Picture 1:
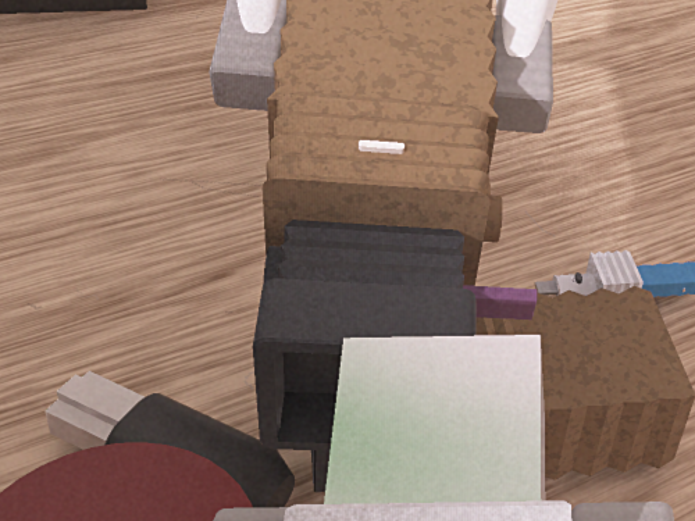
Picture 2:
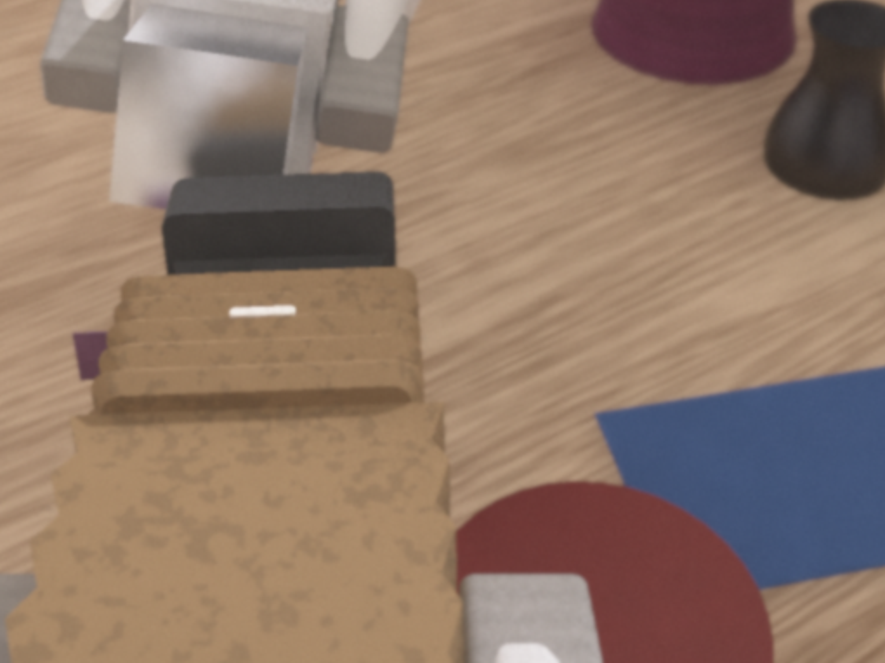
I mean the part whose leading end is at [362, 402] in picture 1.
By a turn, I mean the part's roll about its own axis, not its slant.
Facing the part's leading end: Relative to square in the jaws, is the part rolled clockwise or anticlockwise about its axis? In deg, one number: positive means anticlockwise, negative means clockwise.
-1
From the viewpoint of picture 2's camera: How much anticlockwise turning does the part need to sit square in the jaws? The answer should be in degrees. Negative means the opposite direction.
-1
